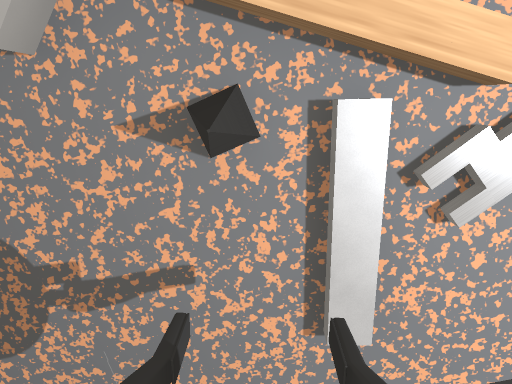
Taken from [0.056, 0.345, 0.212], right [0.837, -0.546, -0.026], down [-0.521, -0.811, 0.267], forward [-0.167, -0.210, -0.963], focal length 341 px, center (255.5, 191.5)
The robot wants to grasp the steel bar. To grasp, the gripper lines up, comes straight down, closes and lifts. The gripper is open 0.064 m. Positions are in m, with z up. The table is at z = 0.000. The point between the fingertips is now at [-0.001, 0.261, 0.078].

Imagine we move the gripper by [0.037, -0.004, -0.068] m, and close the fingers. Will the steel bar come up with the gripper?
No

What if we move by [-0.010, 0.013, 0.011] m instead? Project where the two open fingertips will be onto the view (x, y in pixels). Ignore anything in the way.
[148, 330] and [298, 335]

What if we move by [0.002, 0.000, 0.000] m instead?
[193, 323] and [333, 327]
